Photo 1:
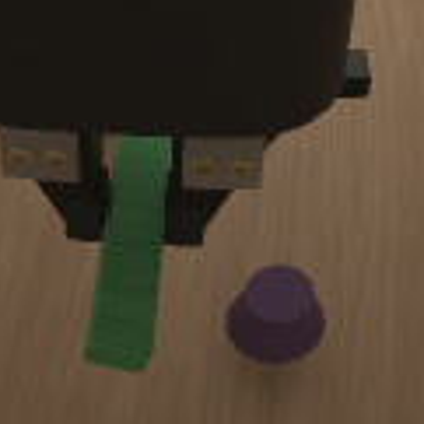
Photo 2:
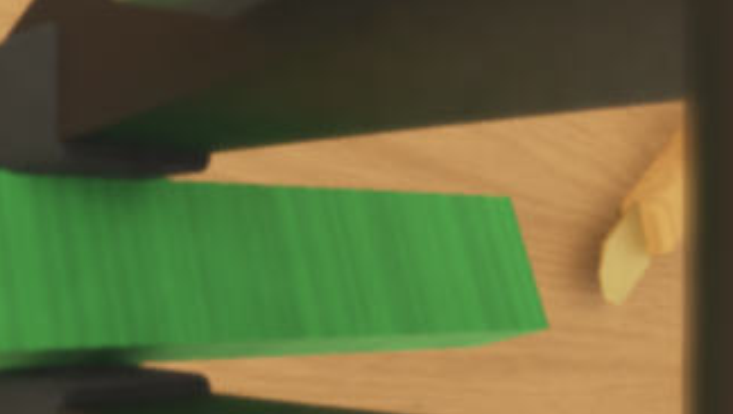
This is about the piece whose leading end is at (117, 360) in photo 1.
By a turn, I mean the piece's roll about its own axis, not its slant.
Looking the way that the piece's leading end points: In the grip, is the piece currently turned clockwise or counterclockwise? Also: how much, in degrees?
Counterclockwise, 16.8 degrees
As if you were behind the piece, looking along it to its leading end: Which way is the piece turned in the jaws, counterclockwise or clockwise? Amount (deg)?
Counterclockwise, 16.8 degrees
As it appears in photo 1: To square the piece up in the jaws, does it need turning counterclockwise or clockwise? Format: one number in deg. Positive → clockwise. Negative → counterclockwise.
-16.8
